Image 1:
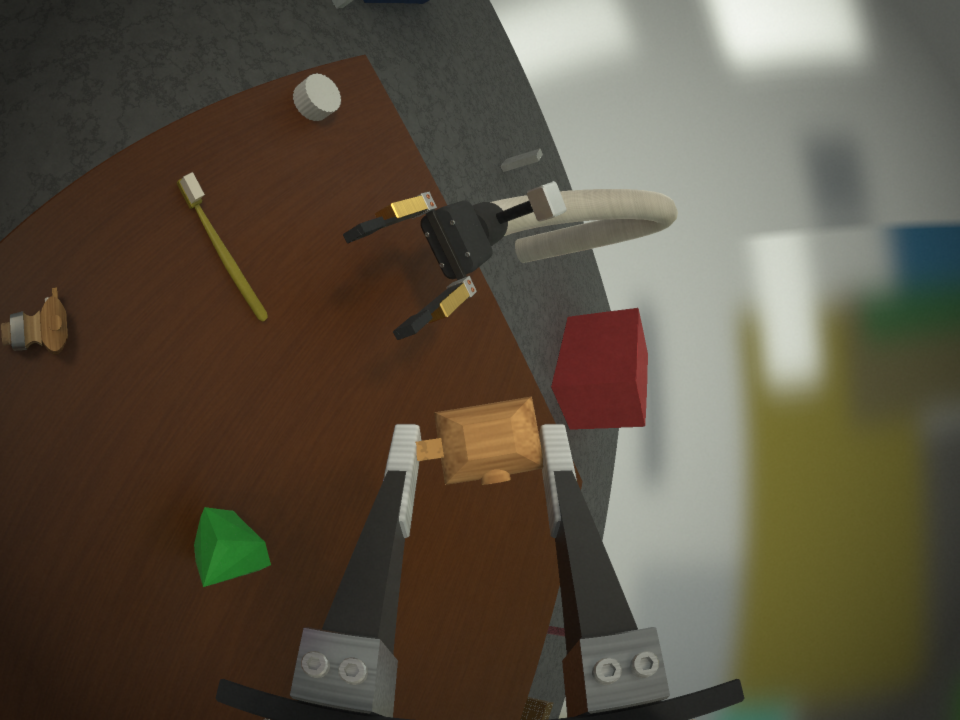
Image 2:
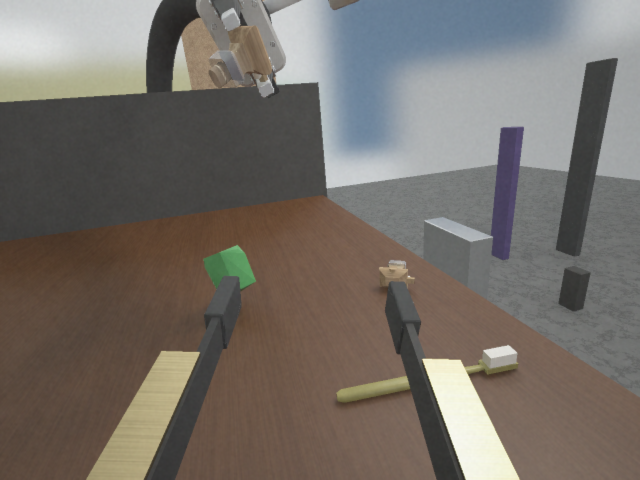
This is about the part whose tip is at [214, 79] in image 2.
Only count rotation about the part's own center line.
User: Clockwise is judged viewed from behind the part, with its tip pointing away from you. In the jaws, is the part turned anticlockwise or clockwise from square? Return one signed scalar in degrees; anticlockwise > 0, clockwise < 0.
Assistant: 9.3

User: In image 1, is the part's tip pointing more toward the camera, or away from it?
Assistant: Away
